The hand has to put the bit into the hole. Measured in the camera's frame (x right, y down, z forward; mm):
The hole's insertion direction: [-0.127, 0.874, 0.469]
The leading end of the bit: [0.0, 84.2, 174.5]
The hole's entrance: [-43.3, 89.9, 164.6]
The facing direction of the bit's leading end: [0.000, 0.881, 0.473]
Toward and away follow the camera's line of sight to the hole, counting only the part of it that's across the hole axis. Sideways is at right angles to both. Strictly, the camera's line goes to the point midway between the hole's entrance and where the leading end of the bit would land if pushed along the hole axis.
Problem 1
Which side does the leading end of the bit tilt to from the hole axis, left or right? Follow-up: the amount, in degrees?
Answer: 7° right
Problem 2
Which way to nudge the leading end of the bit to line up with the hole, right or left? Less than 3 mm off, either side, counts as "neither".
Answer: Left
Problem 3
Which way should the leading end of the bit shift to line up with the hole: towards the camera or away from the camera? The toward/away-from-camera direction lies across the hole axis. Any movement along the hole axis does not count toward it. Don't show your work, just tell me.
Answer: Towards
